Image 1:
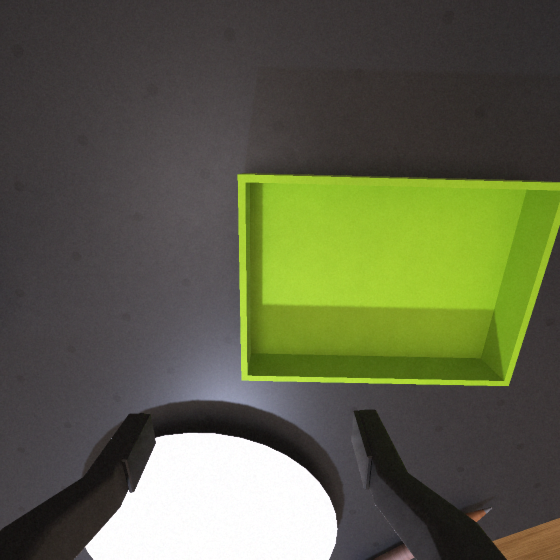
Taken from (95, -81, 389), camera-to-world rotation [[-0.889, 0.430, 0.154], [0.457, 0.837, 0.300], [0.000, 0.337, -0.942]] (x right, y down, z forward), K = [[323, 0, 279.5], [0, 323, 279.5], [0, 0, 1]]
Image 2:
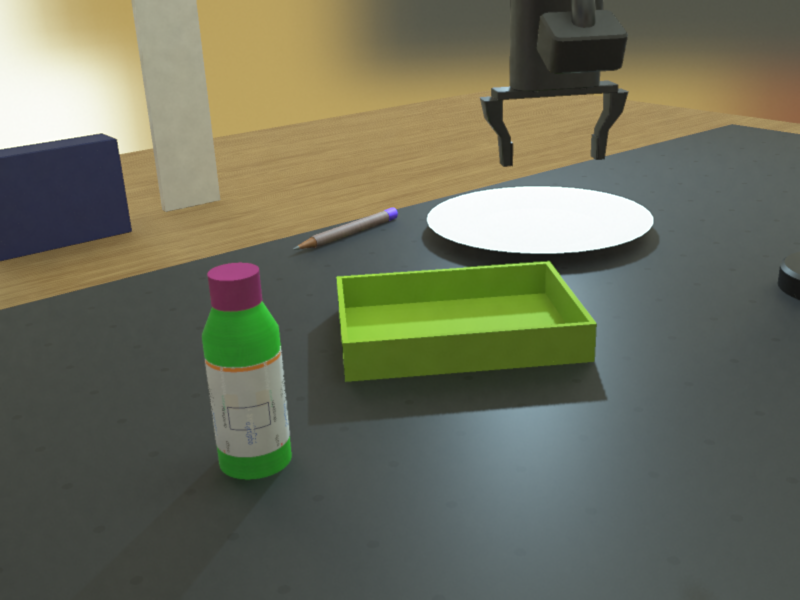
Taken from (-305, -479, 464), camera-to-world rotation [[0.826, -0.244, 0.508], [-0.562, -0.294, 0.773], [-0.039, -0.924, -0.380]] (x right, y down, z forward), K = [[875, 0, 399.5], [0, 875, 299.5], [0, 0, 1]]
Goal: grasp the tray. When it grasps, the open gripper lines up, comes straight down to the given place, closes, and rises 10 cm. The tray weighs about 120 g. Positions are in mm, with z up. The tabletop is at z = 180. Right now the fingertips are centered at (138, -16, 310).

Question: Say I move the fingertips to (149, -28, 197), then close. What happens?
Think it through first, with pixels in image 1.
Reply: Open fingertips: (193, 285) and (291, 284)
Their height above the table: 17 mm
Way in: clear.
The fingers overlap it by 12 mm from their tips.
Width at the pads: 4 mm
Once gripped, the pads press on it head-on.
Weight: about 120 g
Center of mass: (378, 280), 87 mm horizontally from the middle of where it's gripped
The pads can hold that.
Answer: It's held firmly, and lifts cleanly.

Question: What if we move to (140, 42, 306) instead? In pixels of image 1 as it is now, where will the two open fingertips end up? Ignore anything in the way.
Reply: (240, 530) and (403, 528)

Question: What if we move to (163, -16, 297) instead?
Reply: (108, 426) and (279, 423)

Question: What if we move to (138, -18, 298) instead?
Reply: (163, 398) and (343, 396)

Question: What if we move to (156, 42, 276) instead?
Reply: (217, 474) and (348, 472)

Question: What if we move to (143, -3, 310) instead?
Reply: (163, 461) and (353, 458)

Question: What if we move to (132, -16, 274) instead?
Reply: (196, 357) and (346, 355)

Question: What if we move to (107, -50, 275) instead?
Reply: (205, 262) and (374, 258)
